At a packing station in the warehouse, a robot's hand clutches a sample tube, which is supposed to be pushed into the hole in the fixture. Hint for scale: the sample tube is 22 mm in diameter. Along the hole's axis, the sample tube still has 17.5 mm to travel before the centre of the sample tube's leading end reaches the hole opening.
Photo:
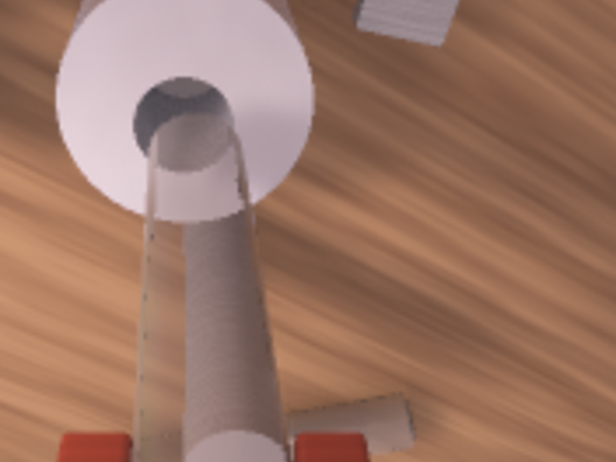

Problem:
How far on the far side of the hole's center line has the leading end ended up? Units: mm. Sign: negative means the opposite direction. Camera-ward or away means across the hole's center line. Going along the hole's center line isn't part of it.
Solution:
-0.1
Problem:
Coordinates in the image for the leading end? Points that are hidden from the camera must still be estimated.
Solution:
[195, 156]
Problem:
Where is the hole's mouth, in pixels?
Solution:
[183, 126]
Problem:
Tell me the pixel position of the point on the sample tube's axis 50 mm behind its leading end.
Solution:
[201, 271]
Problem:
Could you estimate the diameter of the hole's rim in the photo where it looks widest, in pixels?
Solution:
101 px
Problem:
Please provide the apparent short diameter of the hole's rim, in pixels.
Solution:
95 px
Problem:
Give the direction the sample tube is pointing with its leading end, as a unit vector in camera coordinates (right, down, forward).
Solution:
[-0.04, -0.59, 0.81]
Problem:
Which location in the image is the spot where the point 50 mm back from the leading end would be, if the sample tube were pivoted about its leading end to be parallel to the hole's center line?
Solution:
[198, 272]
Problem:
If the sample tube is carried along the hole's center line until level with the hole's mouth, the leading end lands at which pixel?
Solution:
[194, 126]
